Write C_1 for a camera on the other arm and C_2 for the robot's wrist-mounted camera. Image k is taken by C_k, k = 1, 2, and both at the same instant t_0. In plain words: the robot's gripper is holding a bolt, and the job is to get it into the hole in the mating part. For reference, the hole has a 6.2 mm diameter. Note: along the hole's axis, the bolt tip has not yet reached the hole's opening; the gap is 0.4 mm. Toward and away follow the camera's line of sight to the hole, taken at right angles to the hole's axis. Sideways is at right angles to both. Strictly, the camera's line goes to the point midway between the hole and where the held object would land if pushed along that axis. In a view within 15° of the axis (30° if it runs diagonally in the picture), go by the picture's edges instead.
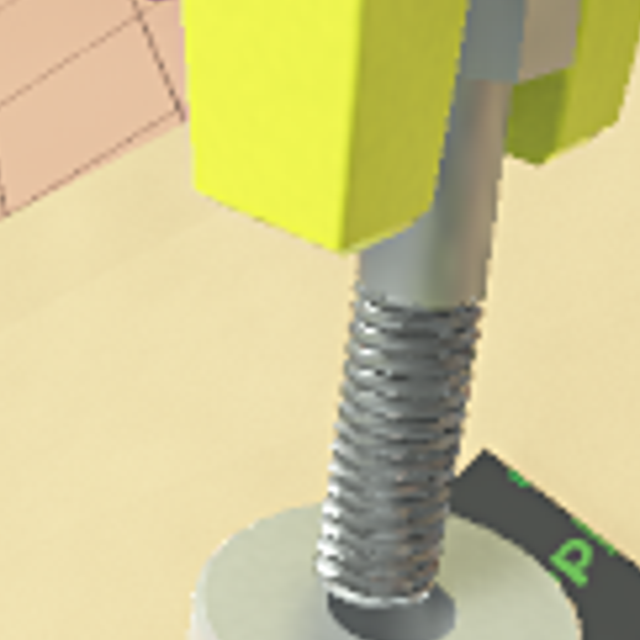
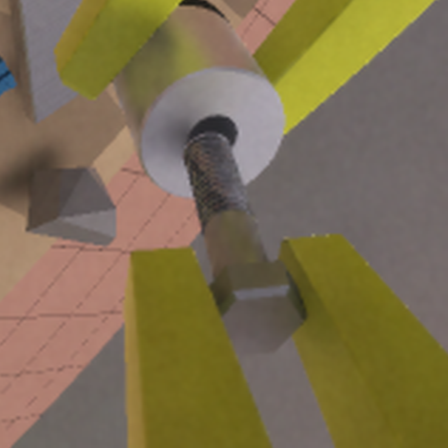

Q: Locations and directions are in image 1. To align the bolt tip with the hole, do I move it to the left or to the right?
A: Right
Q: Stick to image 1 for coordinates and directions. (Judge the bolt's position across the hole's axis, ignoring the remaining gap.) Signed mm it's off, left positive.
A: 1.2 mm
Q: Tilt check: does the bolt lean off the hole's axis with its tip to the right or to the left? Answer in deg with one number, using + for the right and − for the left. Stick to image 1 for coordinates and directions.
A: +1.2
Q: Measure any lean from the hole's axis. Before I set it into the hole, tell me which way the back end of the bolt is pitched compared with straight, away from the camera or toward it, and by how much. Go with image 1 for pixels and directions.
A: Away from the camera by 5.2°
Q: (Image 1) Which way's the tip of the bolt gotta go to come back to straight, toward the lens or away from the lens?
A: Away
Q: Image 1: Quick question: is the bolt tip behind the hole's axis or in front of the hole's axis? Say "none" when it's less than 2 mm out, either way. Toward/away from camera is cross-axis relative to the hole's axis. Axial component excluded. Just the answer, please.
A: none
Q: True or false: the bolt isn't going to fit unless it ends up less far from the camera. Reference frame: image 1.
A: True
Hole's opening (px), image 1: (392, 606)
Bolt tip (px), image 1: (373, 577)
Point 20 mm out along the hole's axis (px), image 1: (467, 202)
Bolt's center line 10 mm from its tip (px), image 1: (406, 380)
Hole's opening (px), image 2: (213, 137)
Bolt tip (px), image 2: (206, 151)
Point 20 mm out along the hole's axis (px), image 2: (262, 238)
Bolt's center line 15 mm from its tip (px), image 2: (230, 233)
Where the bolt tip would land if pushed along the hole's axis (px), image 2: (206, 149)
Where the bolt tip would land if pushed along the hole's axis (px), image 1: (371, 584)
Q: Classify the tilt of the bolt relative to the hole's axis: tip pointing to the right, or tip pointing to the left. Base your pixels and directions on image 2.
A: Right
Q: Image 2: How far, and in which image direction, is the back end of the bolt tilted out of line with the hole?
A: 5.2° to the left
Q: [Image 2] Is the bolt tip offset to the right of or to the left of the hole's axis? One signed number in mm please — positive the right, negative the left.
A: -1.4
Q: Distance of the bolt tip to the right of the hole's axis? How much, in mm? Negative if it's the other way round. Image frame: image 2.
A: -1.4
